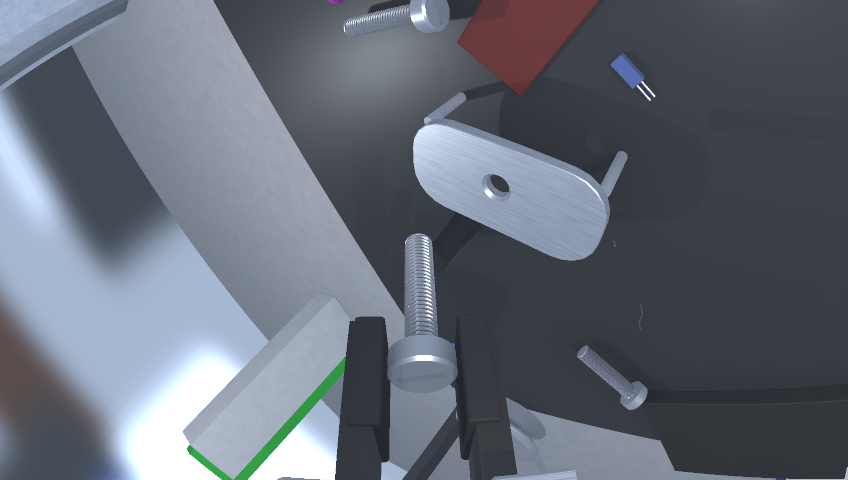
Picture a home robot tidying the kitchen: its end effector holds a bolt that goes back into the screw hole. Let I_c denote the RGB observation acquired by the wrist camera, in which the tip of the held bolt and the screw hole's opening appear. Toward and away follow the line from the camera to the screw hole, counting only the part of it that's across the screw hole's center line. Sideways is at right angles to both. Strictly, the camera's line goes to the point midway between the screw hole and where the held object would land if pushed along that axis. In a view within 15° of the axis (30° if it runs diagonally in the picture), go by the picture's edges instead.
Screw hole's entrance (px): (496, 187)
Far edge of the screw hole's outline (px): (489, 194)
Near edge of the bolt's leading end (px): (423, 233)
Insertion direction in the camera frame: [0.57, -0.61, 0.55]
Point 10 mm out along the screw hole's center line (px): (484, 201)
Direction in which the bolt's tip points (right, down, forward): [-0.03, -0.65, 0.76]
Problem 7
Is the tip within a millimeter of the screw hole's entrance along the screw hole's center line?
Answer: No
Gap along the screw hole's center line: 46 mm
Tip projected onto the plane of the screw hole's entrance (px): (481, 176)
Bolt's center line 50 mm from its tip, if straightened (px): (323, 344)
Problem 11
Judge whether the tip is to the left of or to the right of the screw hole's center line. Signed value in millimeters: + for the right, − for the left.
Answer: -8
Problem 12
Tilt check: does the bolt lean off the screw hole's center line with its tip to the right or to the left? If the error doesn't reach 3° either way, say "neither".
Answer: Left
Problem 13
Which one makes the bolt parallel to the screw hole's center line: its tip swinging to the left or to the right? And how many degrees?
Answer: Right, 28°
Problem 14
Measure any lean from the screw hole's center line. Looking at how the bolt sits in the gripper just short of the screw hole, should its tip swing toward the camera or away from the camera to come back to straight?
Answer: Its tip should swing 26° toward the camera.
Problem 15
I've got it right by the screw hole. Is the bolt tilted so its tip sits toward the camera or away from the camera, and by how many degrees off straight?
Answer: Tip away from the camera, 26°
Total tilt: 37°
